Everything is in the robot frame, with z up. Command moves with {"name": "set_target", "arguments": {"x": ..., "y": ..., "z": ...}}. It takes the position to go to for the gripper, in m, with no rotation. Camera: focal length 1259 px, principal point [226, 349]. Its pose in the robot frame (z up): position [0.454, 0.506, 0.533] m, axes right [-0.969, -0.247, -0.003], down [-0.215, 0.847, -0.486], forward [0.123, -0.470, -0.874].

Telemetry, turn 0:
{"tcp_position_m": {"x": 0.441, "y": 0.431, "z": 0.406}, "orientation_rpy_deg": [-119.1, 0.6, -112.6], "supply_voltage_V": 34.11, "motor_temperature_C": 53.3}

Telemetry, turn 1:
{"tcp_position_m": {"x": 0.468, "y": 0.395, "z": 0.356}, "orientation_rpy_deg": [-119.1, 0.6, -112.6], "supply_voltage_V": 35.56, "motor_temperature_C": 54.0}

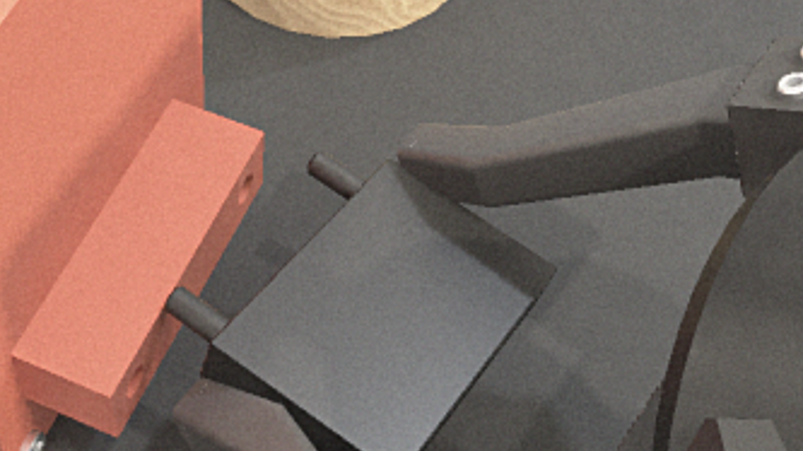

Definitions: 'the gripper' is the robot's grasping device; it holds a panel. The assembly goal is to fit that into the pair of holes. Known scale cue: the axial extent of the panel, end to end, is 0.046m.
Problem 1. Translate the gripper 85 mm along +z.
{"name": "set_target", "arguments": {"x": 0.468, "y": 0.395, "z": 0.441}}

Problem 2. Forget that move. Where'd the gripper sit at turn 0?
{"x": 0.441, "y": 0.431, "z": 0.406}

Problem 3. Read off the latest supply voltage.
35.56 V
